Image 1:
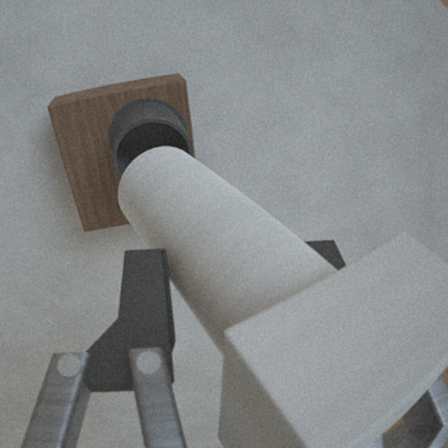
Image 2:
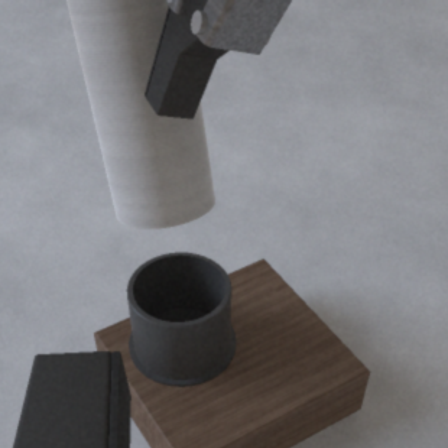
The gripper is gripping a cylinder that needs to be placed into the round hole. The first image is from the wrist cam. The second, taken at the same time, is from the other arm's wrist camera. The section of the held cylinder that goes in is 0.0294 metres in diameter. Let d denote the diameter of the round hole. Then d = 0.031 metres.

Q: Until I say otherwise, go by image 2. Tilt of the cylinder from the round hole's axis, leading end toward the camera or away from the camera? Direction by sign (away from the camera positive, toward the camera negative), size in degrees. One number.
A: -17
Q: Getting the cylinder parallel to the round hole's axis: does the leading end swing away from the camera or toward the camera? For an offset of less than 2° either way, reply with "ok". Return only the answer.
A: Away
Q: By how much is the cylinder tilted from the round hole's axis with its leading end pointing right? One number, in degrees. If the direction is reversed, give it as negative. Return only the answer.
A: 6
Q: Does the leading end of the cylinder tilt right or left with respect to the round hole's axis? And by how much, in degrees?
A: Right, 6°
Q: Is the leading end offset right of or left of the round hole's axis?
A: Left
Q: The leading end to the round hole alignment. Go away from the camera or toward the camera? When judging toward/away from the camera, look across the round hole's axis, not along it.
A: Away
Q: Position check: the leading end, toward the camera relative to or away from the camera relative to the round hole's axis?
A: Toward
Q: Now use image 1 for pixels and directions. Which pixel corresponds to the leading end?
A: [160, 188]
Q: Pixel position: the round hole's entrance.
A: [153, 156]
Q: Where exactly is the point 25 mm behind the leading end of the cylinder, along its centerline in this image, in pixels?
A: [196, 225]
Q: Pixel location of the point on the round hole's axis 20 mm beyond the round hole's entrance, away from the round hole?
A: [157, 176]
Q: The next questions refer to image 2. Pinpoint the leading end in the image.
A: [166, 207]
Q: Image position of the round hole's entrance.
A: [179, 287]
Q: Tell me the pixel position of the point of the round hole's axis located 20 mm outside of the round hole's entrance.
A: [176, 242]
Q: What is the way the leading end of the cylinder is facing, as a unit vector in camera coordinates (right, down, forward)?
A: [0.13, 0.82, 0.55]
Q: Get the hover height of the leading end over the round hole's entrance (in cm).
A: 3.54 cm
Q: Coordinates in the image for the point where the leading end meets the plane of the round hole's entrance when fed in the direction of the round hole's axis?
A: [172, 291]
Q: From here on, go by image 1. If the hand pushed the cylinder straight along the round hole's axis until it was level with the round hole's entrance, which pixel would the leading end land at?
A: [151, 151]
